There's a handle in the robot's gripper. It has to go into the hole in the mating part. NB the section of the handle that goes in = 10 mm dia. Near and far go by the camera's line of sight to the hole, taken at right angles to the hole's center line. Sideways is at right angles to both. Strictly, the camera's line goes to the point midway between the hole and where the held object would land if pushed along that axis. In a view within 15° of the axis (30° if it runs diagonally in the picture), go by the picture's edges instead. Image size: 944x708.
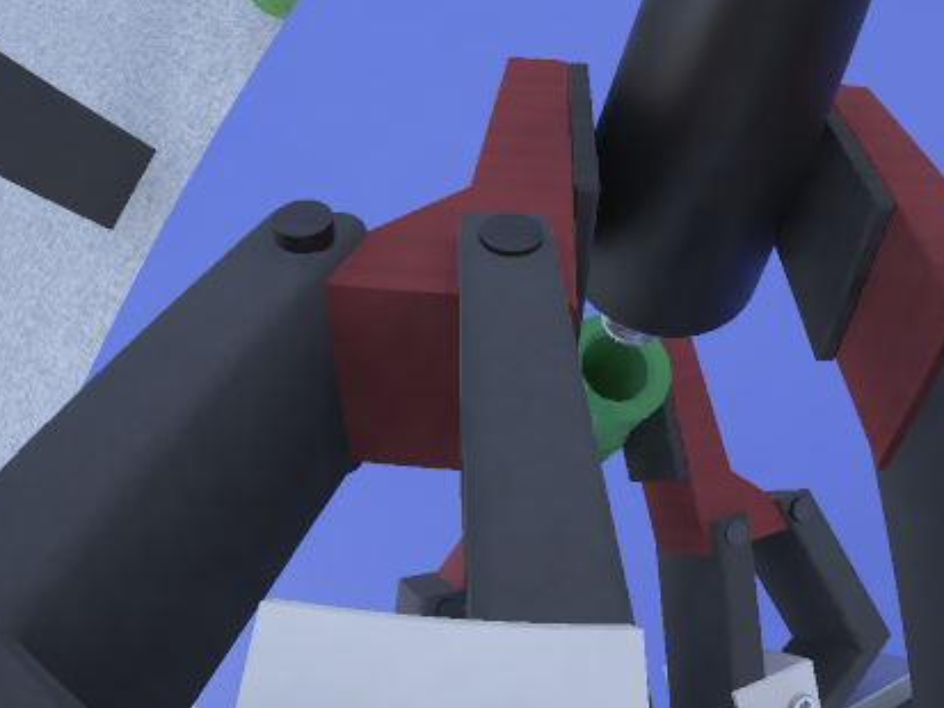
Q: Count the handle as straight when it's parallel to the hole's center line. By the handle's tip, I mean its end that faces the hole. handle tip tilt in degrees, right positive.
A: 9.2

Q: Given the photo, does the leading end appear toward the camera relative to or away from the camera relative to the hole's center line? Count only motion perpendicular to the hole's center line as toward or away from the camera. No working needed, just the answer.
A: Away

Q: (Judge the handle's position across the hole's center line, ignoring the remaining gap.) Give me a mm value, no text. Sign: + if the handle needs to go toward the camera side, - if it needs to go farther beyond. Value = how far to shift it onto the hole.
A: 2.3
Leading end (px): (631, 319)
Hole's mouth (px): (617, 366)
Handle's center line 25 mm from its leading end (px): (671, 222)
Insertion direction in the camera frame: [-0.27, 0.56, 0.78]
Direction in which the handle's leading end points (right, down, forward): [-0.12, 0.63, 0.76]
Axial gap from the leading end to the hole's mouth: 9.7 mm
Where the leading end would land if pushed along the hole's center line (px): (610, 343)
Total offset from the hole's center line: 4.0 mm
